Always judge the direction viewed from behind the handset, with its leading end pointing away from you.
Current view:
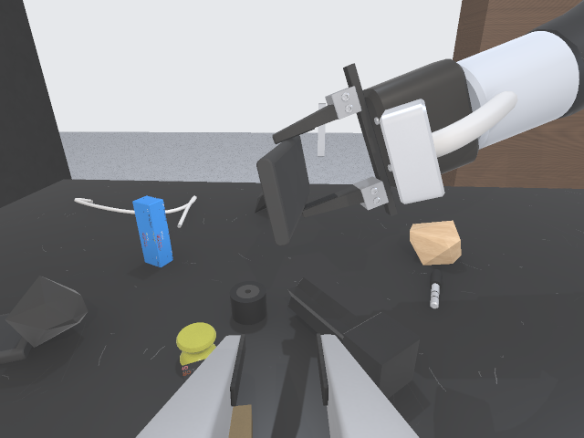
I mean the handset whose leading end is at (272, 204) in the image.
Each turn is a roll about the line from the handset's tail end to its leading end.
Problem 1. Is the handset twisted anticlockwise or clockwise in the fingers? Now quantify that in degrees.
8.5° anticlockwise
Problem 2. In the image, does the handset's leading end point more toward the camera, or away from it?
Toward
